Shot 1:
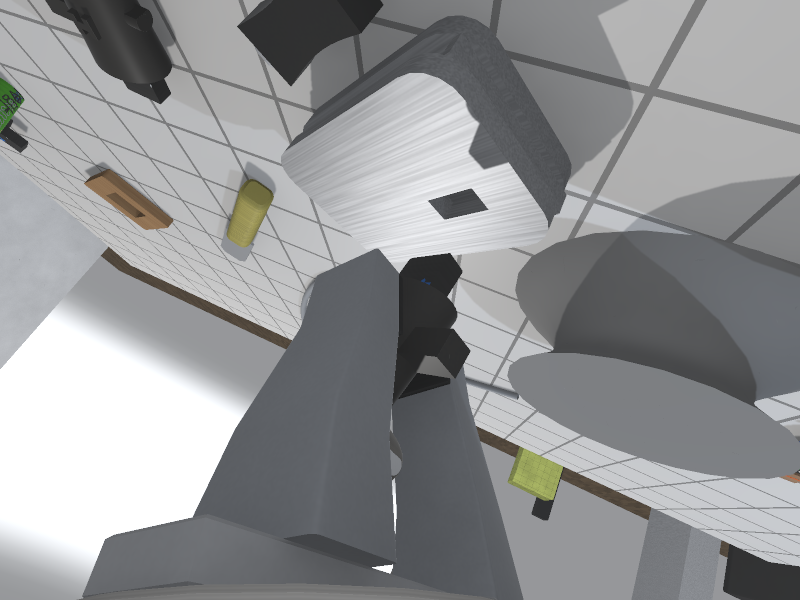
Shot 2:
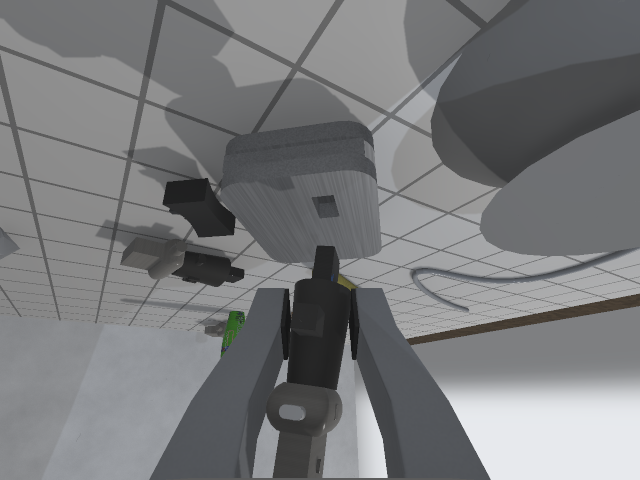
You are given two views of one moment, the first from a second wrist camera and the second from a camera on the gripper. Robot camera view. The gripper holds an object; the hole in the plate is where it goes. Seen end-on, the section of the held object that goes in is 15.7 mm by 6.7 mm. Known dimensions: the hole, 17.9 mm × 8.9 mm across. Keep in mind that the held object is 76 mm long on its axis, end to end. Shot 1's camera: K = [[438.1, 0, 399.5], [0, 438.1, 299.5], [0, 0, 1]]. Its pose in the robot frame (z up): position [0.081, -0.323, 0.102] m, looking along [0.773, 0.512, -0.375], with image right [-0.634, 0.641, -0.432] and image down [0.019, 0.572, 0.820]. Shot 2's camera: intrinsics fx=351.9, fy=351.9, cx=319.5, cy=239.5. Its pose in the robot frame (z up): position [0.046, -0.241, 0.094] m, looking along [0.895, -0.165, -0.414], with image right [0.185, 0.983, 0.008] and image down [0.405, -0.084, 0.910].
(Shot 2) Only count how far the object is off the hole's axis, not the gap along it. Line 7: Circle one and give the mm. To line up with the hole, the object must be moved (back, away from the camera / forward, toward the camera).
Back, away from the camera, 2.7 mm
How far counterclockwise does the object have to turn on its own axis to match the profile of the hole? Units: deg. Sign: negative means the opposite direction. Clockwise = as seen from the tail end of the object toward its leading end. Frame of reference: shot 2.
1
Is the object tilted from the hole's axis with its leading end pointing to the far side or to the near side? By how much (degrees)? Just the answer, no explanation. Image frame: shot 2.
near side, 1°
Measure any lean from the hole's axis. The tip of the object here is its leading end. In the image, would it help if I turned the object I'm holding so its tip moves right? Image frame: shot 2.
No
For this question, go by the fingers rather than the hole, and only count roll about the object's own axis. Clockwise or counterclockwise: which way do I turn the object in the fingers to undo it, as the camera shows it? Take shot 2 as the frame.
clockwise
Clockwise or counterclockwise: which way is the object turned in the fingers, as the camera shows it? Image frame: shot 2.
counterclockwise
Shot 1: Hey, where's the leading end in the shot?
(436, 263)
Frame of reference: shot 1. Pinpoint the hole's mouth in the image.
(457, 205)
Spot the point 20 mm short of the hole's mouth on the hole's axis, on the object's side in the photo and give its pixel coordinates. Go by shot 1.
(429, 257)
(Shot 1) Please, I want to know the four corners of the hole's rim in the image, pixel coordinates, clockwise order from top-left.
(427, 200), (471, 188), (488, 209), (444, 219)
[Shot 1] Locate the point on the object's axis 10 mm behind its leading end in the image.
(418, 289)
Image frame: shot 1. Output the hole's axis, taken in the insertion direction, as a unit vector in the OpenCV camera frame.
[0.43, -0.82, 0.38]
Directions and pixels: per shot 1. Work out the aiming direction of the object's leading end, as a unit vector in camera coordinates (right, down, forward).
[0.51, -0.73, 0.45]
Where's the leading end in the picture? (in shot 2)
(328, 253)
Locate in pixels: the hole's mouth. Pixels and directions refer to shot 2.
(326, 207)
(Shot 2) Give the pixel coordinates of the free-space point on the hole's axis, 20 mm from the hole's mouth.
(326, 252)
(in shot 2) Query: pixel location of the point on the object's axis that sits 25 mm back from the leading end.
(320, 319)
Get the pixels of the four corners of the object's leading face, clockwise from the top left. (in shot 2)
(317, 245), (334, 246), (339, 261), (323, 260)
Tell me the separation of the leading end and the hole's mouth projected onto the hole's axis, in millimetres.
21.6 mm
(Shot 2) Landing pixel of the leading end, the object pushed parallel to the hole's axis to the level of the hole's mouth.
(327, 204)
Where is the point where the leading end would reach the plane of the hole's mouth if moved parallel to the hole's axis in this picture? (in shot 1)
(465, 206)
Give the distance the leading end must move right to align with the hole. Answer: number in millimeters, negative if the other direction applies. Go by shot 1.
-2.4
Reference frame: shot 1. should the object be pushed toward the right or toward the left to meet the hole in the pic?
toward the left
